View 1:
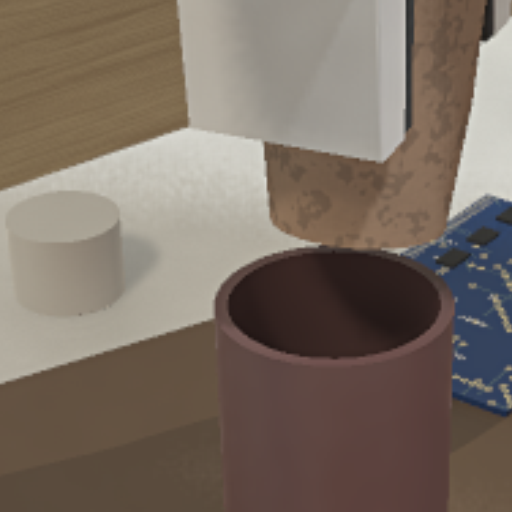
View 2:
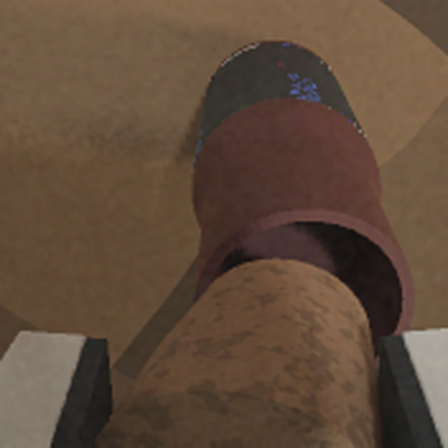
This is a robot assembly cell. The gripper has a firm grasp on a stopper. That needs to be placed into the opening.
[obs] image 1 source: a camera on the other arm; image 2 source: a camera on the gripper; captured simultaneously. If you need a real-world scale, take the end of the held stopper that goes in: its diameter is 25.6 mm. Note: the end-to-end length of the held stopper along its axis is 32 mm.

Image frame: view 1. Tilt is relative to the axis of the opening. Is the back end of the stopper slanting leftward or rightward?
It slants rightward.

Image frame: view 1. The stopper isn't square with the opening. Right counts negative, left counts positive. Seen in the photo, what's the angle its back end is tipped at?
-4°

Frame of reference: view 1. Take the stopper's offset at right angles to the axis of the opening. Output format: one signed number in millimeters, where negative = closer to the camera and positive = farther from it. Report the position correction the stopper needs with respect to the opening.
-2.7

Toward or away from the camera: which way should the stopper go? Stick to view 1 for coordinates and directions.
Toward the camera

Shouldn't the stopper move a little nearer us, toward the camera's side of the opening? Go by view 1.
Yes

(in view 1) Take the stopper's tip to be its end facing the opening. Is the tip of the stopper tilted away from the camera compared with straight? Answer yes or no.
no

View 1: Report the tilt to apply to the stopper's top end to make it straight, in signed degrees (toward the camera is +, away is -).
+10°

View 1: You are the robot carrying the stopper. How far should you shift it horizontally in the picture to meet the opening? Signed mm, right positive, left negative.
-3.0 mm

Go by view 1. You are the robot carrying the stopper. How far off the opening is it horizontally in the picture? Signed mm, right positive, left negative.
+3.0 mm
